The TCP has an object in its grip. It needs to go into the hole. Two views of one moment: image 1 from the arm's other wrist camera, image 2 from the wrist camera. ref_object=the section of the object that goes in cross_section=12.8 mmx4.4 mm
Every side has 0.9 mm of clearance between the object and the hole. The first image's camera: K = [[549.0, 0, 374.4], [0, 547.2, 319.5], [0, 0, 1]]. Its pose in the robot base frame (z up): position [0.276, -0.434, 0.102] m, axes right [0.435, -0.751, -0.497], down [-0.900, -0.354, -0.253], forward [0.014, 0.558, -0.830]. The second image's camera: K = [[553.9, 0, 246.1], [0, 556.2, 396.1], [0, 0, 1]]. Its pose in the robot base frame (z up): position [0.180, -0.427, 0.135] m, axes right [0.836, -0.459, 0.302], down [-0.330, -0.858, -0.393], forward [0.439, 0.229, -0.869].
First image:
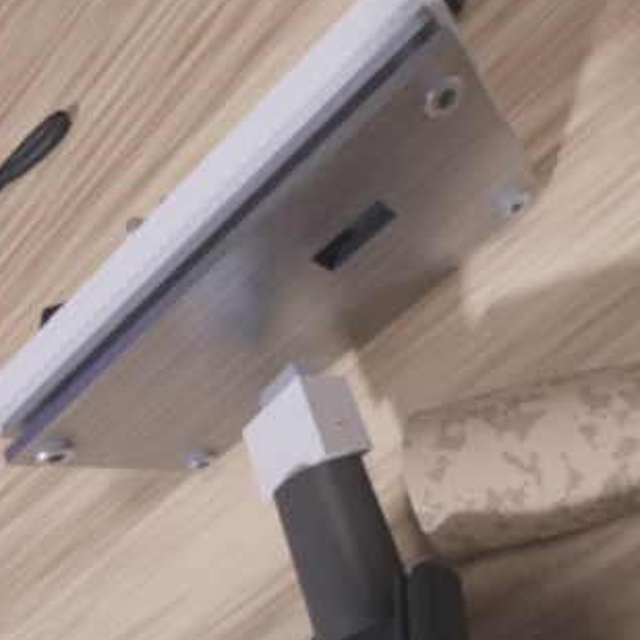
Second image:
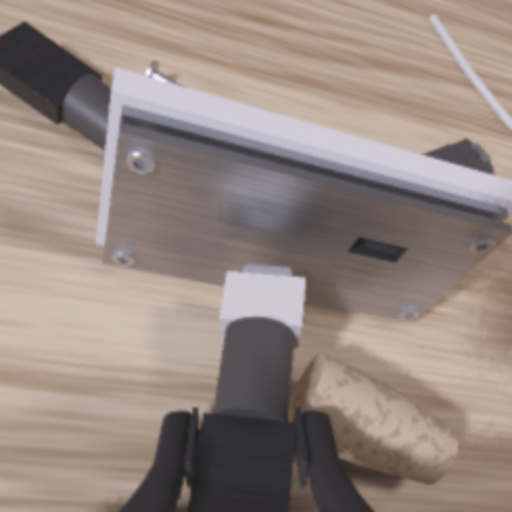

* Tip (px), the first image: [284, 378]
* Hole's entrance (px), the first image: [354, 237]
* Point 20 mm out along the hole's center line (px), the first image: [411, 327]
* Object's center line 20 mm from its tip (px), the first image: [318, 478]
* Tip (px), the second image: [267, 270]
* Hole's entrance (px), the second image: [377, 250]
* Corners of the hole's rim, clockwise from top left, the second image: [358, 237], [407, 248], [395, 262], [347, 252]
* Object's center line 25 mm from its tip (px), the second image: [257, 352]
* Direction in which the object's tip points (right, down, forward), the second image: [0.11, -0.90, 0.43]
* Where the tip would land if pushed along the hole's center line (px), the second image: [267, 250]
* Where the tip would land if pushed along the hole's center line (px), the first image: [271, 350]

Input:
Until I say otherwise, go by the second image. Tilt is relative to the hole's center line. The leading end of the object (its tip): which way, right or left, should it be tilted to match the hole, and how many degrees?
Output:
Left, 6°

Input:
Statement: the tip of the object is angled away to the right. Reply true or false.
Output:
true

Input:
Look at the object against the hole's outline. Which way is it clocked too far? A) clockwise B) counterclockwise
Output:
B

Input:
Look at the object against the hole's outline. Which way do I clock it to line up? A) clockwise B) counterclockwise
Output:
A

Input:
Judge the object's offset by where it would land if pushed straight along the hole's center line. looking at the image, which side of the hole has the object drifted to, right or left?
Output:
left

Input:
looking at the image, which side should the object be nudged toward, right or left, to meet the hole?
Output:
right

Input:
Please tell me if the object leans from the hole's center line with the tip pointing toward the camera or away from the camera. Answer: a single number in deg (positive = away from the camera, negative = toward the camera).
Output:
2

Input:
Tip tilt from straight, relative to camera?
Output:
2° away from the camera.

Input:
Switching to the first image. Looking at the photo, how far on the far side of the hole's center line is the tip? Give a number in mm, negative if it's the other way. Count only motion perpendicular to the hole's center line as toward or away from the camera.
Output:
19.5
